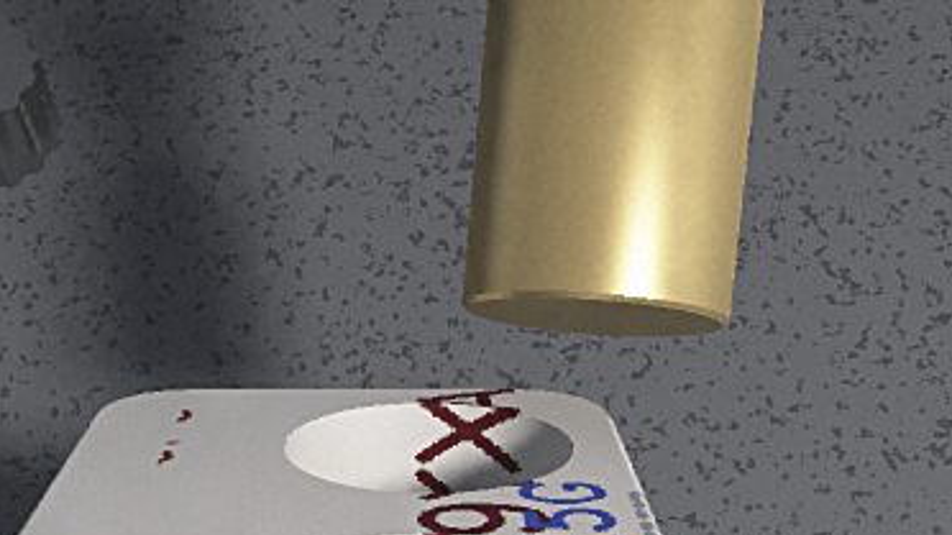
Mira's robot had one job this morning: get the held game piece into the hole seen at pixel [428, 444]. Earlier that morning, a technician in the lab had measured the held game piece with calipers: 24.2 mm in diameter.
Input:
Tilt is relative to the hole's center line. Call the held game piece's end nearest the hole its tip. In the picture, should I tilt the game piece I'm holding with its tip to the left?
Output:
No
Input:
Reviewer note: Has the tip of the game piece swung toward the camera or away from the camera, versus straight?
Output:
The tip has swung 20.4° toward the camera.
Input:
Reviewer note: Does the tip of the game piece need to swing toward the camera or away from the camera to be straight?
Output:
The tip needs to swing 20.4° away from the camera.
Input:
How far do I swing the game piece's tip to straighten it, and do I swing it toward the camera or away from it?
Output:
20.4°, away from the camera
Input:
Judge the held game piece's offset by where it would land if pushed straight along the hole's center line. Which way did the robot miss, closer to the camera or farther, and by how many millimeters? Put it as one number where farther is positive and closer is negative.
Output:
+8.8 mm
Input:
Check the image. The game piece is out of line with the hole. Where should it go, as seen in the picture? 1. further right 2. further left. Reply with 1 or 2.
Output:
2
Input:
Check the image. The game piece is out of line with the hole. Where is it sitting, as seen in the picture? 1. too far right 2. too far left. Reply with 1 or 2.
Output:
1
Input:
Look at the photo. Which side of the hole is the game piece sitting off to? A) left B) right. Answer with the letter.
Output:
B
